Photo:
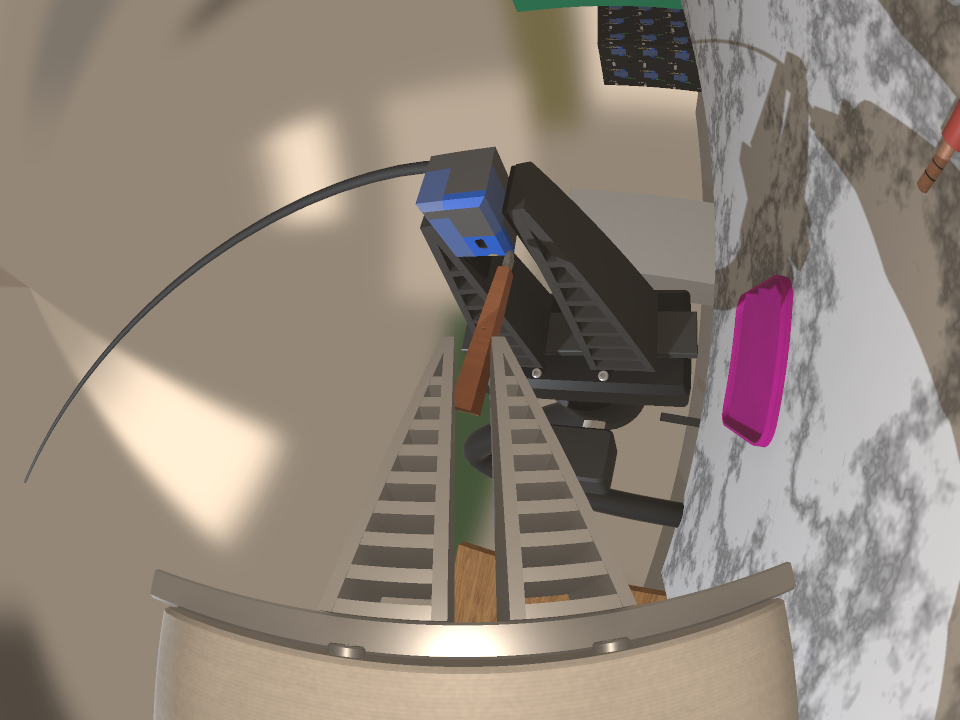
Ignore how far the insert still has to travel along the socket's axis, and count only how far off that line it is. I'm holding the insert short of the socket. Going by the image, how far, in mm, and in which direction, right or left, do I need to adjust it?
8.4 mm, left

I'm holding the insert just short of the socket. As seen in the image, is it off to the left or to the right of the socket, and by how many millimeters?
To the right, 8.4 mm

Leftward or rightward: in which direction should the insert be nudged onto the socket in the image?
Leftward

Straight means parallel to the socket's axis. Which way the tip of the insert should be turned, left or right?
It should be turned to the left.

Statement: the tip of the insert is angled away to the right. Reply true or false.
true
